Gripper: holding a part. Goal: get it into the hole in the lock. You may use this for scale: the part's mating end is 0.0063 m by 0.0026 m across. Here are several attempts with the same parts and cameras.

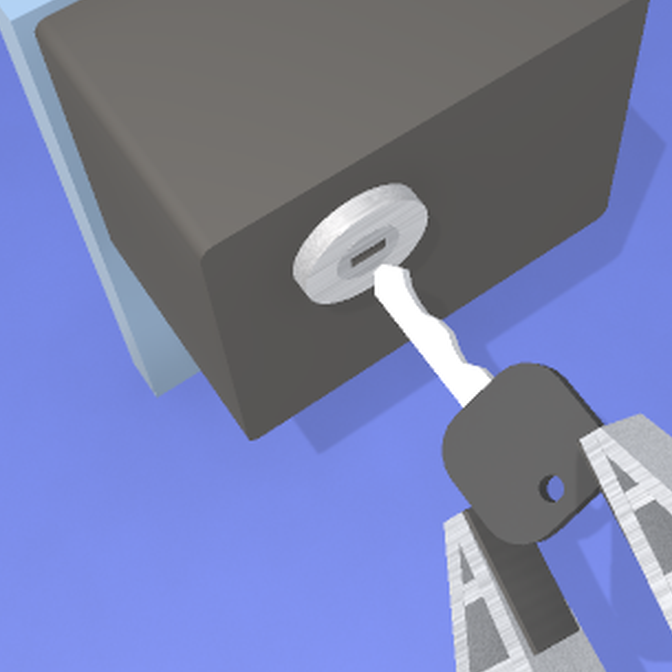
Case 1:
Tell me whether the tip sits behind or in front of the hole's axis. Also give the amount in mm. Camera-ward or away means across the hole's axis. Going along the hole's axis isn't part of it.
Behind, 2 mm

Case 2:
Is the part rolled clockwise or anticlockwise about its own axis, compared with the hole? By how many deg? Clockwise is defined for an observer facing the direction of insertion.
Anticlockwise, 32.2°
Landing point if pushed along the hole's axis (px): (371, 256)
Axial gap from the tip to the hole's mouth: 3 mm

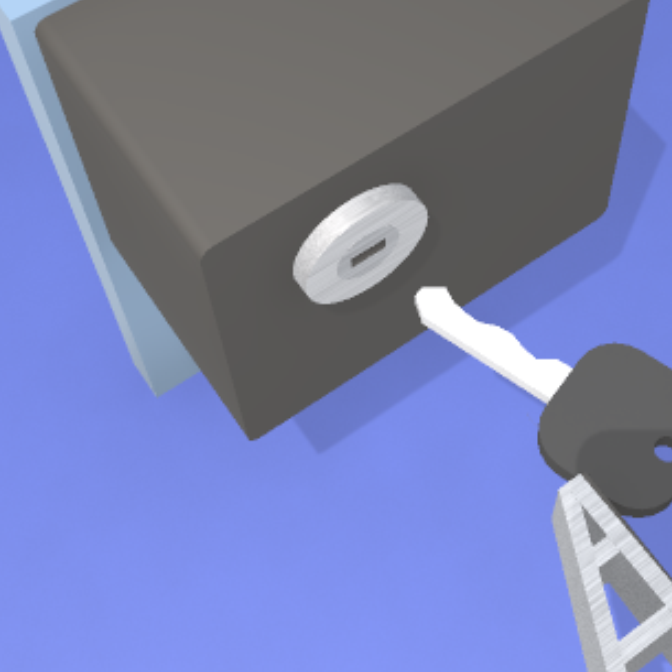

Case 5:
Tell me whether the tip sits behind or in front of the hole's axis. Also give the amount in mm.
0 mm

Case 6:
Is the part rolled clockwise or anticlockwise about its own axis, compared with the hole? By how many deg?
Clockwise, 0.7°
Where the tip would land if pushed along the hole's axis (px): (378, 244)
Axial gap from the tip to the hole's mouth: 11 mm

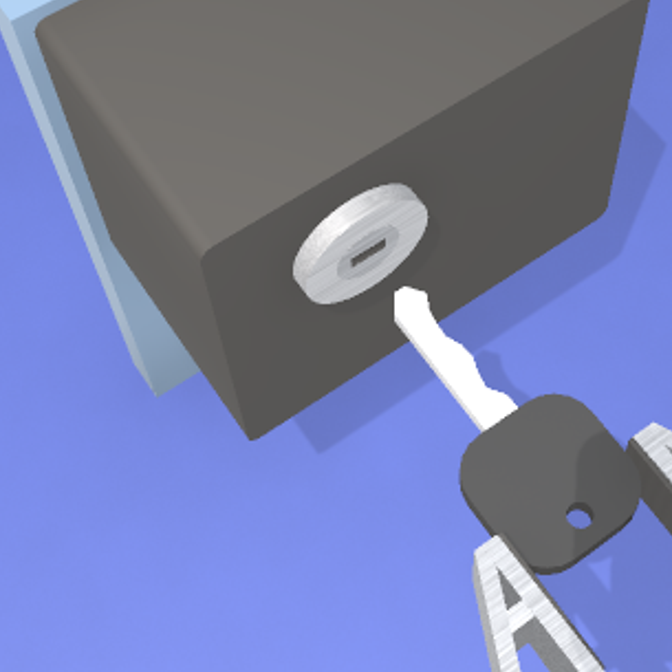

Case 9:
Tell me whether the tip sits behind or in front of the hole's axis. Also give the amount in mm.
0 mm

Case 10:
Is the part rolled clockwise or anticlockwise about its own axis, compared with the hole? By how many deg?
0.0°
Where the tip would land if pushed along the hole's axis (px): (368, 253)
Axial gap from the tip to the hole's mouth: 9 mm

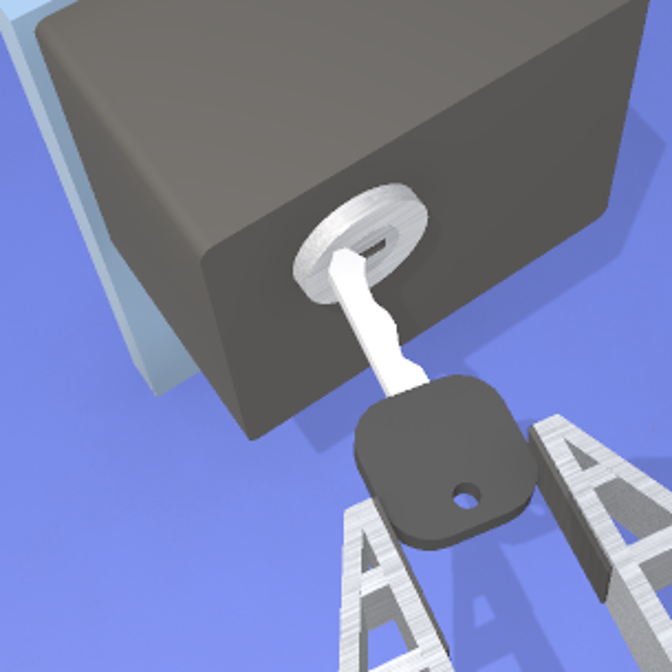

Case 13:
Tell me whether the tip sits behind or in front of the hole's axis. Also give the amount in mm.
In front, 7 mm

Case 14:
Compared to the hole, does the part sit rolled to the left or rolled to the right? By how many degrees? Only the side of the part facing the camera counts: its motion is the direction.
Right, 6.6°
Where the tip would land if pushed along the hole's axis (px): (338, 252)
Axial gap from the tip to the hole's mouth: 0 mm

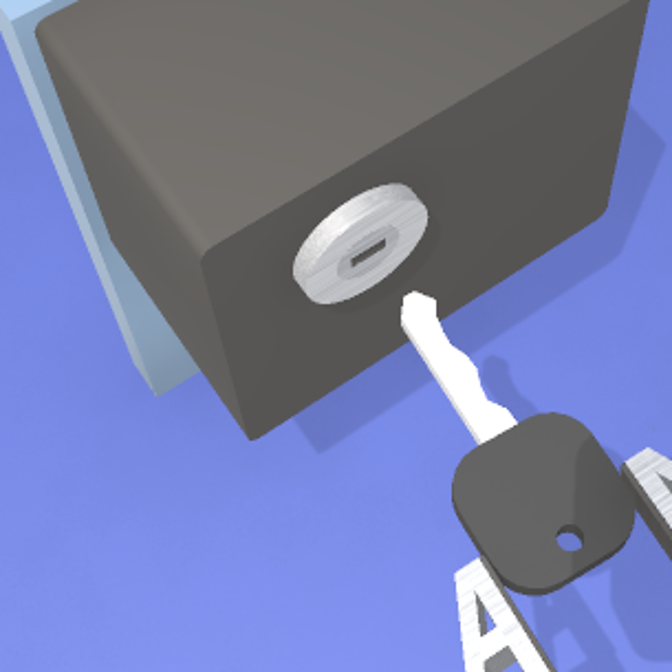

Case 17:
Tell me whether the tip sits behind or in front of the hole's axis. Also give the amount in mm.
In front, 2 mm

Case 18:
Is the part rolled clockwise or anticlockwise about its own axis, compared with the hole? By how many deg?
Clockwise, 1.0°
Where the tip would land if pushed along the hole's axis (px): (368, 246)
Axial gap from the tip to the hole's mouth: 11 mm

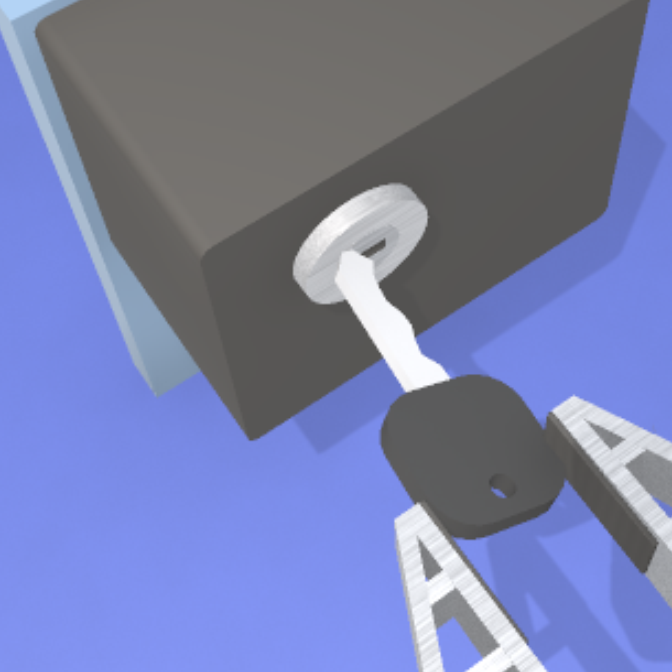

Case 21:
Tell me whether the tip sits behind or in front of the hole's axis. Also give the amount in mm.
In front, 9 mm

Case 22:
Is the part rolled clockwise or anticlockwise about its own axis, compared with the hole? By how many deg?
Clockwise, 23.2°
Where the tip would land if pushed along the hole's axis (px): (336, 245)
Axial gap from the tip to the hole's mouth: 2 mm
